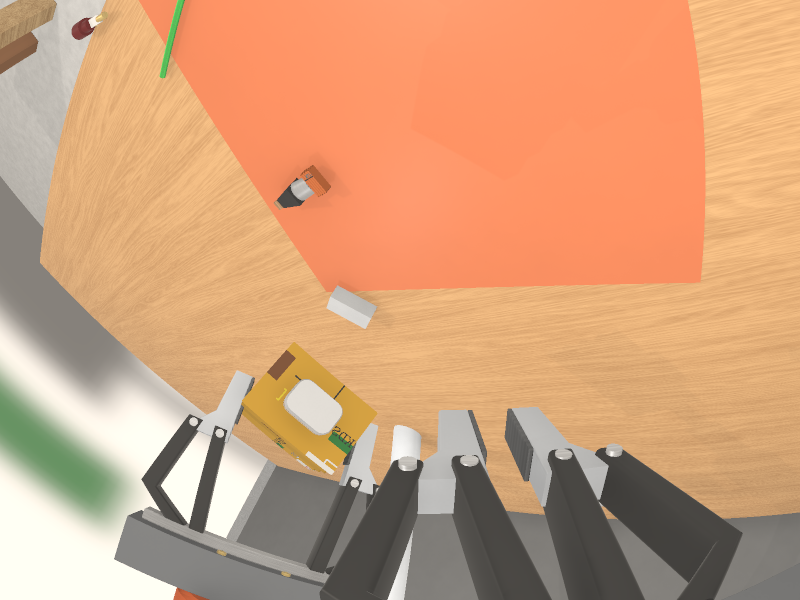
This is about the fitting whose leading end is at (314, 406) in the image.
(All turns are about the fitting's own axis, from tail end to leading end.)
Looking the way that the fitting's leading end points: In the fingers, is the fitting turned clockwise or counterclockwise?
counterclockwise
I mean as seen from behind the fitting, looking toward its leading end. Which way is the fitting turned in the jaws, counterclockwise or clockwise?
counterclockwise
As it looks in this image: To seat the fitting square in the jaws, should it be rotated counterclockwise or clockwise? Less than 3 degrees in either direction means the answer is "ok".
counterclockwise
